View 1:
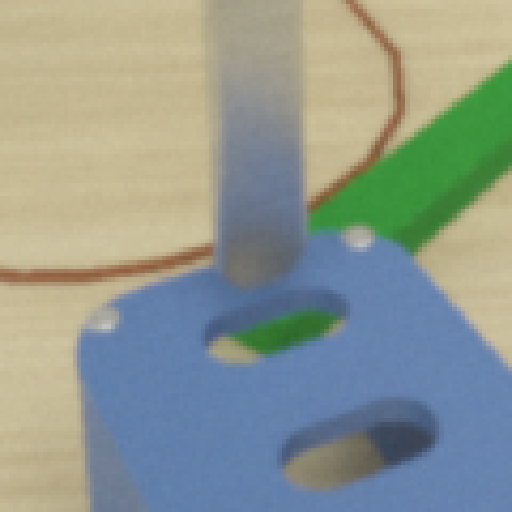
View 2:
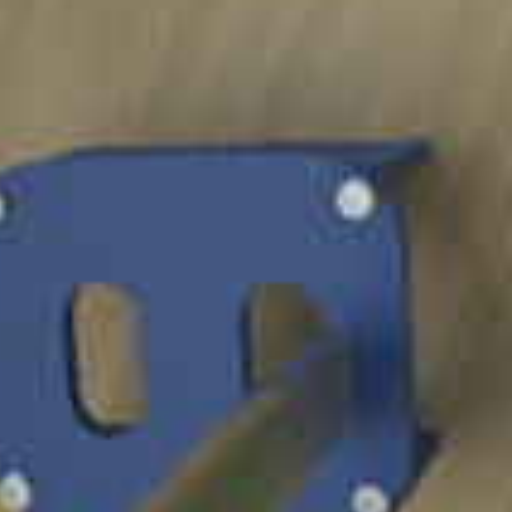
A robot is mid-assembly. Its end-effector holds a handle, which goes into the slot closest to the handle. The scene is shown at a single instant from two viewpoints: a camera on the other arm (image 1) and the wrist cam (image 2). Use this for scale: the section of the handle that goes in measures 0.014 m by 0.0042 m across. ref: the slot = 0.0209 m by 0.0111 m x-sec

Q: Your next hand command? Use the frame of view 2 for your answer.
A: Shift the handle 0.008 m left. Then slide it straight in.
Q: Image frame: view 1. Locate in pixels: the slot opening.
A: (277, 323)
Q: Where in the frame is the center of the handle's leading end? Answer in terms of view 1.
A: (262, 279)
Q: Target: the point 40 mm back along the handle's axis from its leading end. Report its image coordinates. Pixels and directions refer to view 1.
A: (253, 27)
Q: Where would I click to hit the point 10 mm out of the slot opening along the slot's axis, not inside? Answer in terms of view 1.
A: (275, 262)
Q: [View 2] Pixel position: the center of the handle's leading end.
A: (342, 377)
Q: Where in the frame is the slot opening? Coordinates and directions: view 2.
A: (282, 363)
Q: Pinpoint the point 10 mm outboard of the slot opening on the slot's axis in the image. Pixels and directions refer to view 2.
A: (258, 382)
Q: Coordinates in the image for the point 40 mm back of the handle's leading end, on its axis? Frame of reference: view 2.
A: (245, 472)
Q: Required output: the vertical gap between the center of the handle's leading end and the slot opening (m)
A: 0.001 m
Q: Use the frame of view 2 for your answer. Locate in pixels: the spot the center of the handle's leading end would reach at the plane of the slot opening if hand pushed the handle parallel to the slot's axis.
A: (345, 374)
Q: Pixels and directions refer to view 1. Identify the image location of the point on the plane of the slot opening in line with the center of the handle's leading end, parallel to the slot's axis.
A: (262, 286)
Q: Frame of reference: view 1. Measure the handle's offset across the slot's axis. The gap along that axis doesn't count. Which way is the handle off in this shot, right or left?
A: It's off to the left.
